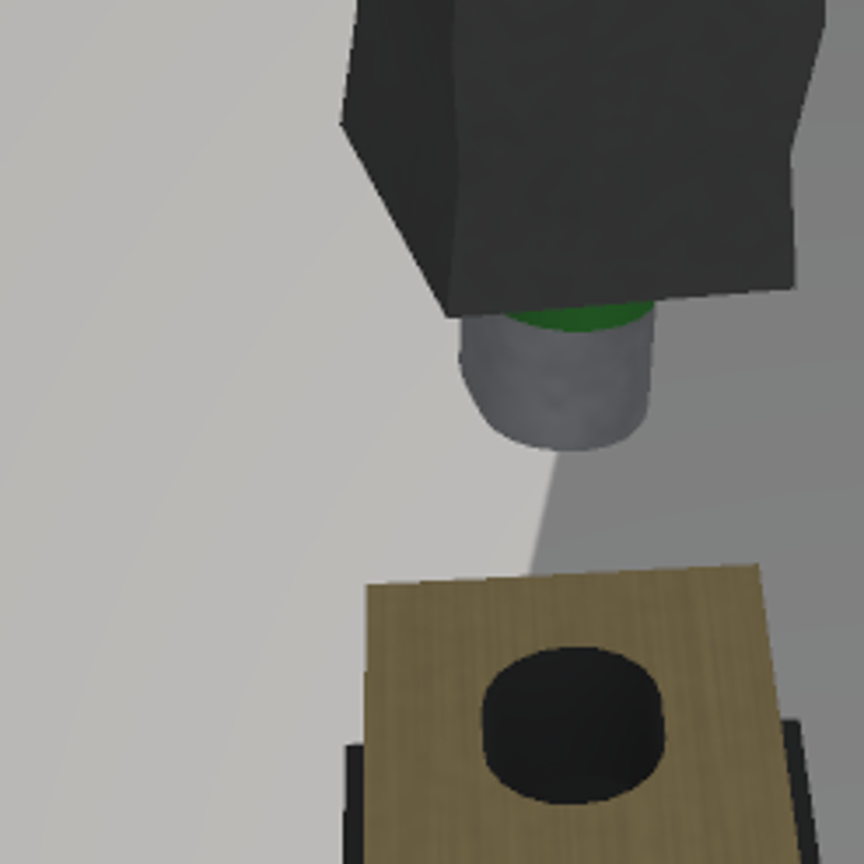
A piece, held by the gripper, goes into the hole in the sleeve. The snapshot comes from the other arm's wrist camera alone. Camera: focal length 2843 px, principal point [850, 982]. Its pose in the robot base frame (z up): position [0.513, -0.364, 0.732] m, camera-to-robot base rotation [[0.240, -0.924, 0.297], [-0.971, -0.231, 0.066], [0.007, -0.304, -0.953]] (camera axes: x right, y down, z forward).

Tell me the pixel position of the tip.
[552, 394]

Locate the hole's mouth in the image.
[573, 723]

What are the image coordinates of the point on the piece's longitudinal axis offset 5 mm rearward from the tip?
[561, 218]

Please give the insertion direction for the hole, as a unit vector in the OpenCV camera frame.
[-0.02, 0.67, 0.74]

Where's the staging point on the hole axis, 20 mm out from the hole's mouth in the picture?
[532, 109]

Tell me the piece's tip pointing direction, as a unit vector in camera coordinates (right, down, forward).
[-0.11, 0.75, 0.65]

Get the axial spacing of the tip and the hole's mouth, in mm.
11.7 mm

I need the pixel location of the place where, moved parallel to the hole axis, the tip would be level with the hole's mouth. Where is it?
[574, 723]

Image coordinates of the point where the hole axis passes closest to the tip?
[551, 394]

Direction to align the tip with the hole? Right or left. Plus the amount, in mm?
0.0 mm

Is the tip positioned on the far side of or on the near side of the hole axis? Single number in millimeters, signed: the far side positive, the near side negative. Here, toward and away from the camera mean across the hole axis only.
0.0

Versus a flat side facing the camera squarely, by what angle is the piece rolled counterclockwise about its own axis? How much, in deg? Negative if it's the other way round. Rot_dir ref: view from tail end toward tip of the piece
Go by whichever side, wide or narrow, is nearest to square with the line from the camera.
18

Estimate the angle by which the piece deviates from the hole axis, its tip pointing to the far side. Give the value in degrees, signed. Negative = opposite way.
-6

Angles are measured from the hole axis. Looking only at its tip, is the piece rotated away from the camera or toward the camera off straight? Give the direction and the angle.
Toward the camera, 6°

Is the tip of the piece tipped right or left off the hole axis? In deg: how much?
Left, 6°

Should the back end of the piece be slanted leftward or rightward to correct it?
It should be slanted leftward.

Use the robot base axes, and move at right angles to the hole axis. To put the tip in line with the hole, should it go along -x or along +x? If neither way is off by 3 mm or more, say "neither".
neither

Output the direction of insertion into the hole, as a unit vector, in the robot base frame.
[-0.41, -0.08, -0.91]

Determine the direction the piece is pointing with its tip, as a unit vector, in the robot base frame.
[-0.52, -0.02, -0.85]

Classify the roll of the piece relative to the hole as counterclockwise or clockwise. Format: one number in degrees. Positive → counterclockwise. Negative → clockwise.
15

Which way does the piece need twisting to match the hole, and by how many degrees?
Clockwise, 15°
